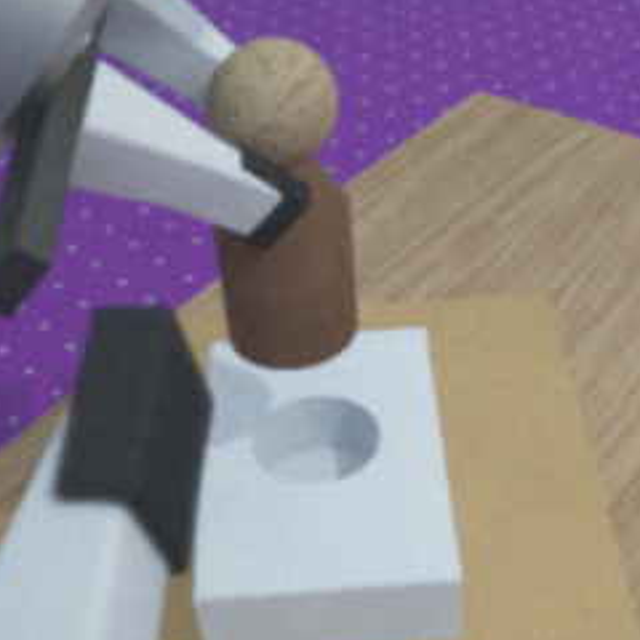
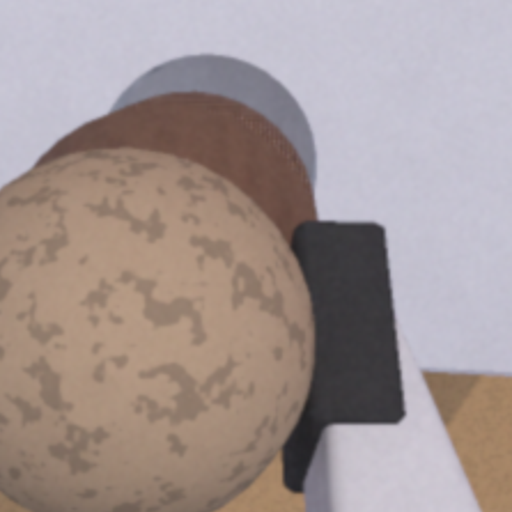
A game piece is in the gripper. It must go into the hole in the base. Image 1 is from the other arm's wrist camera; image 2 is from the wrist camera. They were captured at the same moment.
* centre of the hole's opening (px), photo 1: (316, 438)
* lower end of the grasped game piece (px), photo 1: (293, 331)
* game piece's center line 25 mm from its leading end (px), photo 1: (282, 225)
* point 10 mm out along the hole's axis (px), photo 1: (312, 403)
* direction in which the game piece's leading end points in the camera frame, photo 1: [-0.04, 0.74, 0.67]
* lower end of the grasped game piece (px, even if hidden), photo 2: (187, 220)
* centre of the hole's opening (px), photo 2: (204, 168)
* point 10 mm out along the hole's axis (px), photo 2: (198, 177)
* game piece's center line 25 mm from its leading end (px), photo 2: (163, 264)
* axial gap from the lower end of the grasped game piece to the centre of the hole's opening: 29.5 mm
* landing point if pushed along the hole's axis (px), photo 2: (206, 186)
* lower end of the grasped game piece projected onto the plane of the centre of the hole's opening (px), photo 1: (305, 440)

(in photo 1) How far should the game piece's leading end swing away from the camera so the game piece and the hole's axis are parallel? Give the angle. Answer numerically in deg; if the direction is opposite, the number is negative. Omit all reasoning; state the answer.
0

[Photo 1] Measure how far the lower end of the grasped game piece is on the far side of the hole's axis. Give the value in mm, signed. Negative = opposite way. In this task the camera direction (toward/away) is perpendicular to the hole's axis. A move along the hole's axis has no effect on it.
-0.2
